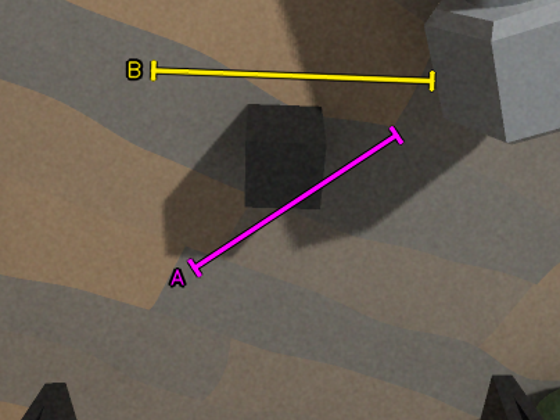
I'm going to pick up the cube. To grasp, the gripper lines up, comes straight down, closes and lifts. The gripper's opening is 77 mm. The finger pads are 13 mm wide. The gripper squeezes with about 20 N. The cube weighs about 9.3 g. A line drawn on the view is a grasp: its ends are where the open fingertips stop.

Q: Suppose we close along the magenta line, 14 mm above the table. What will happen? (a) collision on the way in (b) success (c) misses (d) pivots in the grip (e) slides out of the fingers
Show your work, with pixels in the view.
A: Open fingertips: (194, 267) and (396, 135)
Way in: clear.
The fingers overlap it by 7 mm from their tips.
They meet a corner or a slope.
That's too steep for friction to hold.
Answer: e
